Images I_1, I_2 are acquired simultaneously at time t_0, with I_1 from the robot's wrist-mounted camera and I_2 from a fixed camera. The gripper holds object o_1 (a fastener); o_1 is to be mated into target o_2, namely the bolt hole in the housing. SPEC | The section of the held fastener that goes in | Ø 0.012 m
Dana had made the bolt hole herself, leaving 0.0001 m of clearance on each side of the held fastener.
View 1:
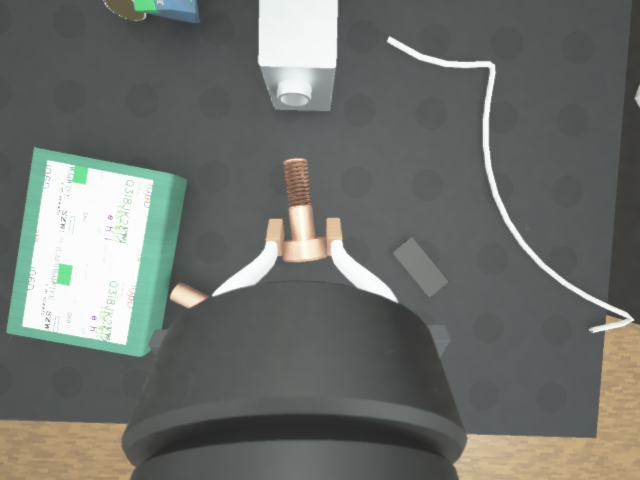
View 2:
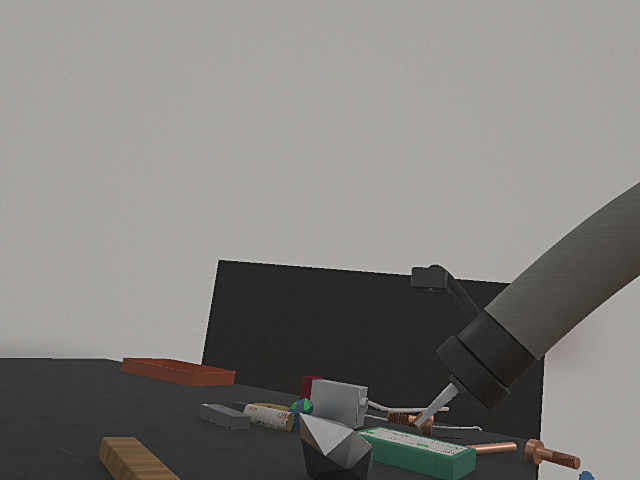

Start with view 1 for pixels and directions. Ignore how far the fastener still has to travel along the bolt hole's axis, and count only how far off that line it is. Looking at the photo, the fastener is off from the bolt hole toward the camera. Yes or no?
No

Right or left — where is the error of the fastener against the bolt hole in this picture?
Right

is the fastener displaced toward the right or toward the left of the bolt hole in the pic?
toward the right

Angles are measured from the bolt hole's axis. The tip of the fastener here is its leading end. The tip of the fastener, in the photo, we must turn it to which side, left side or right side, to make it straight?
right
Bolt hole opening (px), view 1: [294, 100]
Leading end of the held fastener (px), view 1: [295, 161]
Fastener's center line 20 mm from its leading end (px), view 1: [299, 202]
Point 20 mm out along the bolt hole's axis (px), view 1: [293, 144]
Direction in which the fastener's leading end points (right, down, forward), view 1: [-0.11, -0.99, -0.05]
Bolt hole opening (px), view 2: [366, 405]
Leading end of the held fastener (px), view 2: [388, 416]
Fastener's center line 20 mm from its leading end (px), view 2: [406, 420]
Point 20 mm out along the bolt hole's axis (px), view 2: [383, 408]
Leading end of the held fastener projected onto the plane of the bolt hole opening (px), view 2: [365, 412]
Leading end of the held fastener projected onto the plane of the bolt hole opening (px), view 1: [296, 107]
